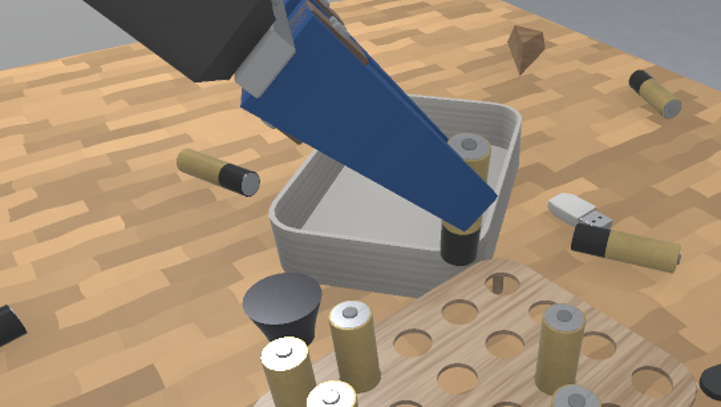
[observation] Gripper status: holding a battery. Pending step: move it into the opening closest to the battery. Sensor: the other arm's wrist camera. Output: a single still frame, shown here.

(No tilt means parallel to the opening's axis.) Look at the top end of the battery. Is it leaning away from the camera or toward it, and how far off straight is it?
Toward the camera, 9.7 degrees
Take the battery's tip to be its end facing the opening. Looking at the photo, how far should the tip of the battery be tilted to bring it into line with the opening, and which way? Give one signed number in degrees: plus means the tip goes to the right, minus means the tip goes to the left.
3.9°
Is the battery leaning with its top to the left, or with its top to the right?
Top to the right
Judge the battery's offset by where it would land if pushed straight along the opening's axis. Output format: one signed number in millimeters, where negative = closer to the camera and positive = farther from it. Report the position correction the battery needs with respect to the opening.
-3
